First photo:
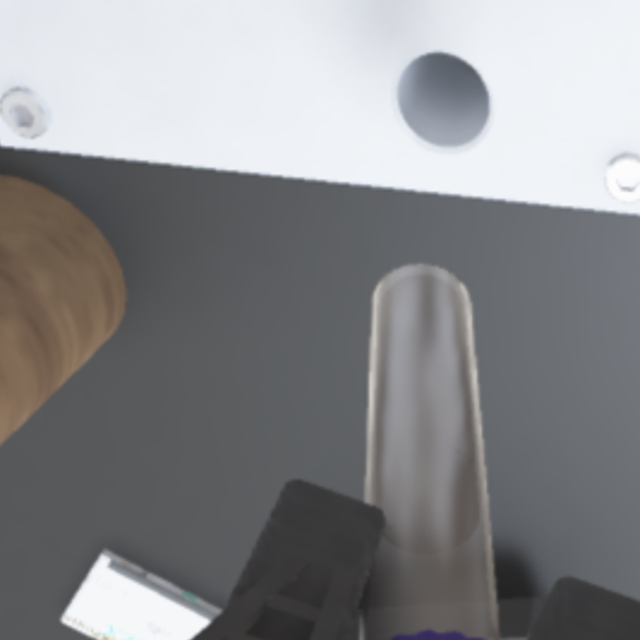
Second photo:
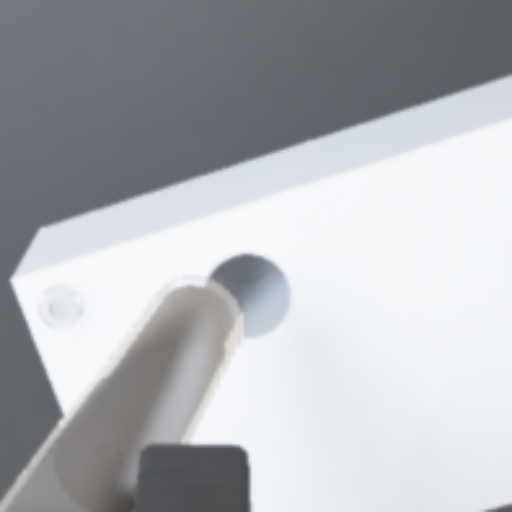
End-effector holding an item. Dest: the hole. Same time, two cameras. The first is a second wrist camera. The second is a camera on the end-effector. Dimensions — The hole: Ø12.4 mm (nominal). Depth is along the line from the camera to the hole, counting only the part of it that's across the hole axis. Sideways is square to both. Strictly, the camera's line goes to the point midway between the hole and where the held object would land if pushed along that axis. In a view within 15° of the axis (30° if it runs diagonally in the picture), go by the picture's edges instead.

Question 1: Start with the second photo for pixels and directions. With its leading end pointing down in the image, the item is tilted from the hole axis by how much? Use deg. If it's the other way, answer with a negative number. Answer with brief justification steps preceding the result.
Leading end at [196, 320]
30 mm back along its center line: [128, 432]
If it were straight, that would be at [191, 418]
The difference has a component of 16.4 px down in the image
At about 10.3 px/mm, that's 16.4 / 10.3 = 1.6 mm
Its tail end leans asin(1.6 / 30) = 3° that way, so its leading end points up in the image
Answer: -3
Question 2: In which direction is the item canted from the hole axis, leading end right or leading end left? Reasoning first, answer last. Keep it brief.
Leading end at [196, 320]
30 mm back along its center line: [128, 432]
If it were straight, that would be at [191, 418]
The difference has a component of 63.2 px left
At about 11.07 px/mm, that's 63.2 / 11.07 = 5.7 mm
Its tail end leans asin(5.7 / 30) = 11° that way, so its leading end points right
Answer: right
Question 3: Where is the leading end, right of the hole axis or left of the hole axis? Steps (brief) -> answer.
Leading end at [196, 320], hole at [247, 298]
Gap along the axis ≈ 35.9 mm
Pushed straight in, it lands at [201, 243]
Its miss has a component of 46.4 px left
Scale that way ≈ 7.2 px/mm
Offset = 46.4 / 7.2 = 6.4 mm
Answer: left
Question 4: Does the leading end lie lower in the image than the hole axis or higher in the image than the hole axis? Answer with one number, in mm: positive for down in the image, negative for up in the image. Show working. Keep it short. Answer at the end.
Leading end at [196, 320], hole at [247, 298]
Gap along the axis ≈ 35.9 mm
Pushed straight in, it lands at [201, 243]
Its miss has a component of 55.0 px up in the image
Scale that way ≈ 7.06 px/mm
Offset = 55.0 / 7.06 = 7.8 mm
Answer: -7.8
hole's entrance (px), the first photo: [442, 103]
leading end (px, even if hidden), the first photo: [421, 304]
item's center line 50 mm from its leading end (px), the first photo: [429, 612]
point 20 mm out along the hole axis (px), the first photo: [413, 163]
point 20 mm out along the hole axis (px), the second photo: [250, 342]
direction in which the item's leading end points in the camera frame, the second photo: [0.20, -0.45, 0.87]
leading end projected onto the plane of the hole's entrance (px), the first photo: [470, 175]
